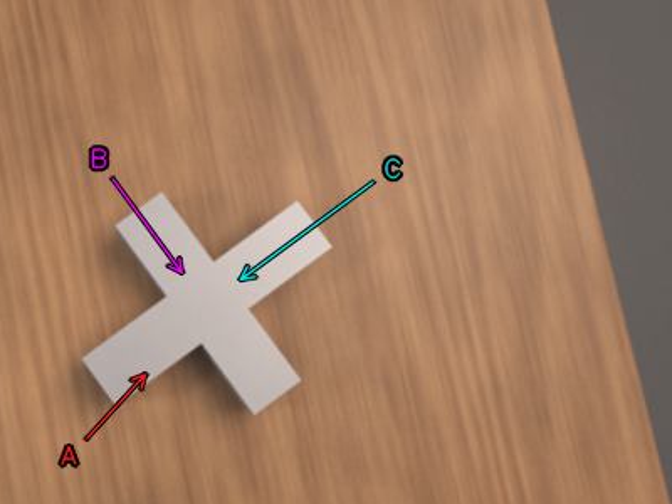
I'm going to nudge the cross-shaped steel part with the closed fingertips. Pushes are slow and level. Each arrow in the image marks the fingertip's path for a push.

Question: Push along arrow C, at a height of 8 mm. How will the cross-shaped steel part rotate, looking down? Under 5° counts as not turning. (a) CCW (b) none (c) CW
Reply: b
